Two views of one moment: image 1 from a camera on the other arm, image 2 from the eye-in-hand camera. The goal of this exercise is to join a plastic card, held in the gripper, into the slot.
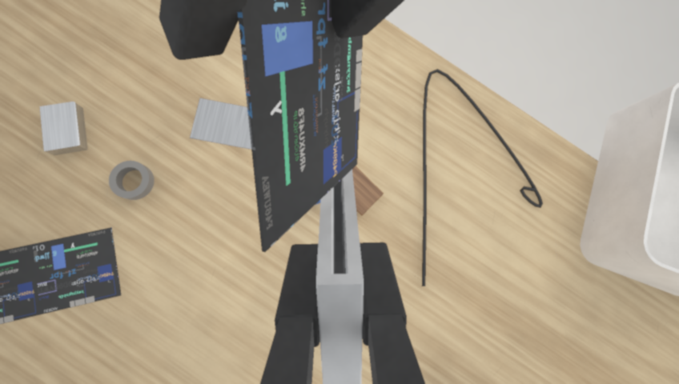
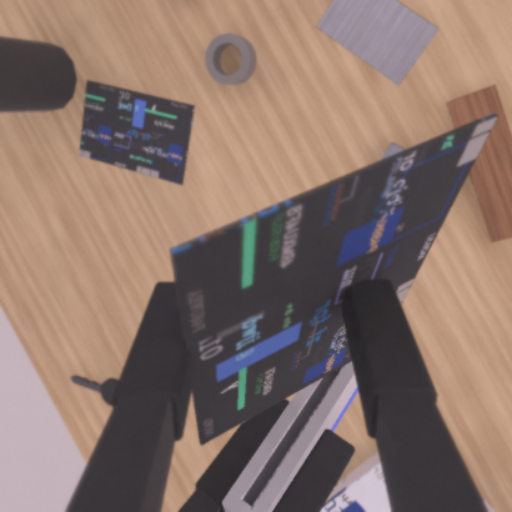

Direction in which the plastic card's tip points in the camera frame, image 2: [-0.07, 0.60, 0.80]
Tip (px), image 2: (295, 391)
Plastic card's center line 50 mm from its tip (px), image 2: (320, 298)
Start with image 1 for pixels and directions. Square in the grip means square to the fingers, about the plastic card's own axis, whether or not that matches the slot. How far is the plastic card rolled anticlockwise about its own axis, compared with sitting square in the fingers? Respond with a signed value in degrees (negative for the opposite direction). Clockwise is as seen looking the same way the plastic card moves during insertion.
29
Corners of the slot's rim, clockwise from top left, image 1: (333, 161), (341, 161), (345, 272), (333, 272)
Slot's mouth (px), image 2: (311, 404)
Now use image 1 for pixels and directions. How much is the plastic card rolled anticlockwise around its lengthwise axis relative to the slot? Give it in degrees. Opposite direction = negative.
-25
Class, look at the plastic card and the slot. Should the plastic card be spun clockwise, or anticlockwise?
anticlockwise
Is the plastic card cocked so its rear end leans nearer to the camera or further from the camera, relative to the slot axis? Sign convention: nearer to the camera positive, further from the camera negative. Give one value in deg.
-2
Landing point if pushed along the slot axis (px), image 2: (295, 393)
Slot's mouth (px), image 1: (338, 203)
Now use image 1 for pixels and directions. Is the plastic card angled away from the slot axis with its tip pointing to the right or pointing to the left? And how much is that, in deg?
Left, 2°
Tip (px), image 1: (319, 199)
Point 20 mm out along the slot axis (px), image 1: (336, 136)
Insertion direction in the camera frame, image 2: [-0.02, 0.59, 0.81]
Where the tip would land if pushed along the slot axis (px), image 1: (320, 204)
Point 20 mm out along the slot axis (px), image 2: (317, 376)
